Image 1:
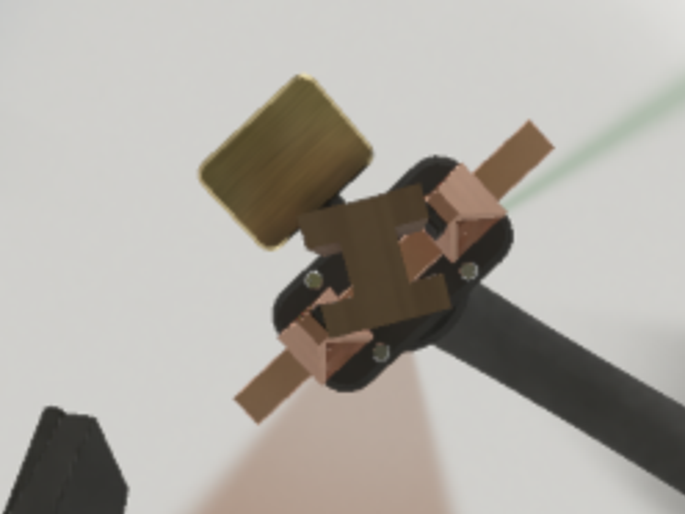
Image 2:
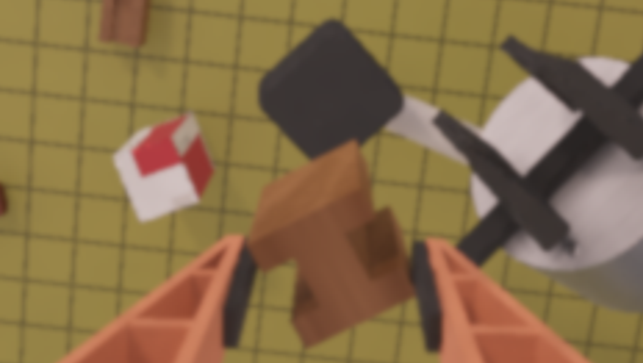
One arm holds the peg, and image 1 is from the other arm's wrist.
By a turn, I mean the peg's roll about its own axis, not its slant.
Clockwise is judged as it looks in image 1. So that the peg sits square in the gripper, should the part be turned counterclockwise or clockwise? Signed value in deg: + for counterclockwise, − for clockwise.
+28.4
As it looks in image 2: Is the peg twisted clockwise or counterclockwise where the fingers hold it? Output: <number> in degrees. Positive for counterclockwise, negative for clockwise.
+28.4
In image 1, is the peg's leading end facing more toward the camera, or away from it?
Toward
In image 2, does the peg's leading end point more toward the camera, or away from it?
Away
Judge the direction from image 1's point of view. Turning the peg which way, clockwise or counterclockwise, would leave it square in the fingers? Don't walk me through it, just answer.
Counterclockwise
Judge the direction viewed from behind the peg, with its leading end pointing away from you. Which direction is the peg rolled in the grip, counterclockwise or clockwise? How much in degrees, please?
Counterclockwise, 28.4 deg
